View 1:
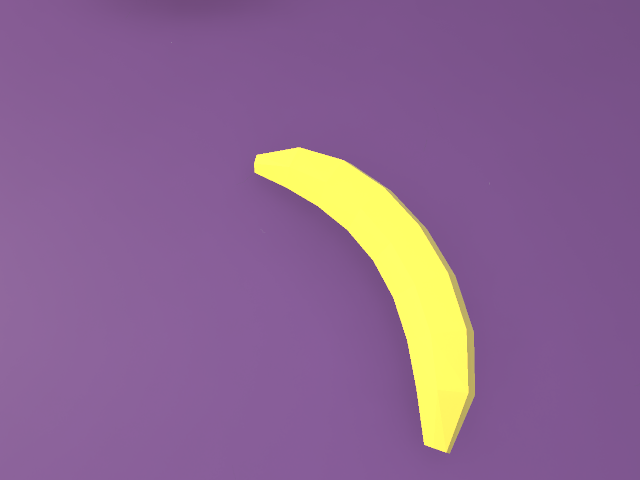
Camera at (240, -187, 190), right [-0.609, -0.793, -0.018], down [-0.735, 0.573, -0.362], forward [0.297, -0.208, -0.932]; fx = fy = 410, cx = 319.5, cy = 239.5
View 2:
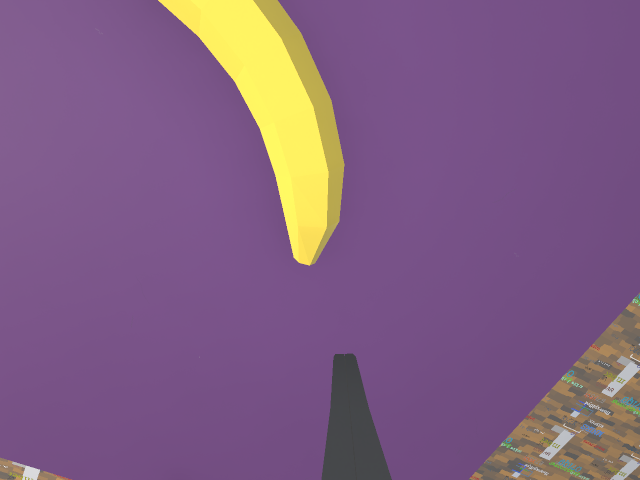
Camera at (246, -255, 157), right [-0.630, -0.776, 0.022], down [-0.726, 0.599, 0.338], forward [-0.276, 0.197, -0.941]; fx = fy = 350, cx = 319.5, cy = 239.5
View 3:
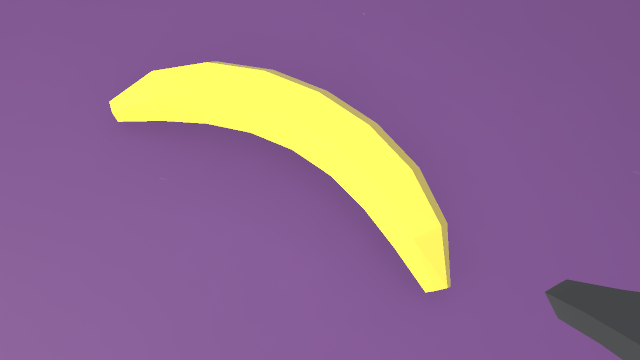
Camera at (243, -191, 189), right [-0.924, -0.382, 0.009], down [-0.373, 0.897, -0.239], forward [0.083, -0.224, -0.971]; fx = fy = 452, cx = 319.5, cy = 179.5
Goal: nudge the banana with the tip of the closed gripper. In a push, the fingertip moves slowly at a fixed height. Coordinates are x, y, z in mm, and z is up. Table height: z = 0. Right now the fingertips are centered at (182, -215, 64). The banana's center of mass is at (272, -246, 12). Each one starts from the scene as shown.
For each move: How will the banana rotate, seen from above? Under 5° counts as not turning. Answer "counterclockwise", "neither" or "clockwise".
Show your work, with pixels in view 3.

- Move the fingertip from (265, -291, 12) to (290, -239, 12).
Center of mass: (300, 137)
Path: (356, 53) to (253, 135)
Looking along the push, its line passes 13 mm right of the center of mass.
Pushing on the right turns it counterclockwise.
Answer: counterclockwise

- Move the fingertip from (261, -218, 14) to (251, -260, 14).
Center of mass: (300, 137)
Path: (300, 208) to (359, 125)
Looking along the push, its line passes 18 mm right of the center of mass.
Pushing on the right turns it counterclockwise.
Answer: counterclockwise
